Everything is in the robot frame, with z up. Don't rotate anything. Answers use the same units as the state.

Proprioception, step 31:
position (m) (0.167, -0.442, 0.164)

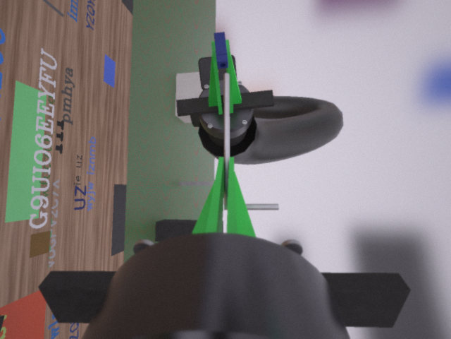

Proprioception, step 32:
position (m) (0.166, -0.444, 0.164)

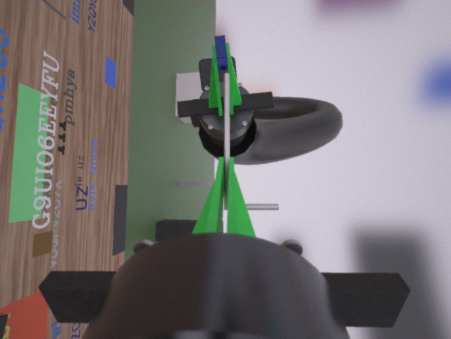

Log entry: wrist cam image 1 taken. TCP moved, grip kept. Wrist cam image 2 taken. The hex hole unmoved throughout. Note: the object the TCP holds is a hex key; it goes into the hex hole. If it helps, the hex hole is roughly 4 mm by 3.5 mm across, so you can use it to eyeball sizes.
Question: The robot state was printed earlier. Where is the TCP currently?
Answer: (0.166, -0.444, 0.164)
